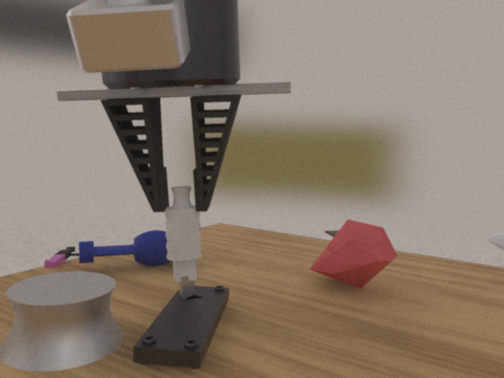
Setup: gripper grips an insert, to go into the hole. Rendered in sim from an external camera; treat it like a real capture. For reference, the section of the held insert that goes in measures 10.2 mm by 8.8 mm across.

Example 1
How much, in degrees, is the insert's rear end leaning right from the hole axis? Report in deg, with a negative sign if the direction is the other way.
-3
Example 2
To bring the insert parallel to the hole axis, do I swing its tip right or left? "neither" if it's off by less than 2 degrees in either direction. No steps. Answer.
left
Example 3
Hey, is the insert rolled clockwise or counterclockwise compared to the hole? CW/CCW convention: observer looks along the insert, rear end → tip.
counterclockwise
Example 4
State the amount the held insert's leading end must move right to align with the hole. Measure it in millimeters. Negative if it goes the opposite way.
+4.6
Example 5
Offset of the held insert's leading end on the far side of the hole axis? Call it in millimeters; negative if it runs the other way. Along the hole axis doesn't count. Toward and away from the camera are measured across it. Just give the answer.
+1.1
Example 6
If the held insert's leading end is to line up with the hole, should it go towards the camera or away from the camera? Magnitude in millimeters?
1.1 mm towards
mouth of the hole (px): (193, 296)
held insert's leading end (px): (185, 295)
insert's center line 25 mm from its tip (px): (184, 255)
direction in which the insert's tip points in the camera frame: [0.03, 0.99, 0.11]
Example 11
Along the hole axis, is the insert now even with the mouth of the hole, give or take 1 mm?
yes
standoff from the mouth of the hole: 0.4 mm
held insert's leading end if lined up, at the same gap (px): (193, 296)
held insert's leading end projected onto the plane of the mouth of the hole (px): (185, 296)
